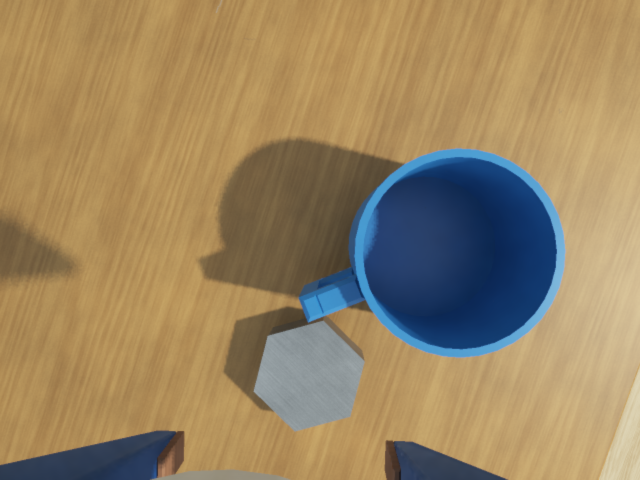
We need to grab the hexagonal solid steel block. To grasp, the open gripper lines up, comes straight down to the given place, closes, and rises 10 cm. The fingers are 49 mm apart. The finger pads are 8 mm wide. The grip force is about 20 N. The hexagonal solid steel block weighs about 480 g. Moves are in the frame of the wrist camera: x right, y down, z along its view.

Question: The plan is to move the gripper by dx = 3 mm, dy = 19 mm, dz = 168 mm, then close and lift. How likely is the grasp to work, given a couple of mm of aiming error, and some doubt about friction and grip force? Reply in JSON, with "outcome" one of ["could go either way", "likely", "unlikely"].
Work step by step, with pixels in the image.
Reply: Open fingertips: (268, 360) and (353, 363)
Their height above the table: 7 mm
Way in: a finger hits the hexagonal solid steel block at (354, 377).
Answer: {"outcome": "unlikely"}
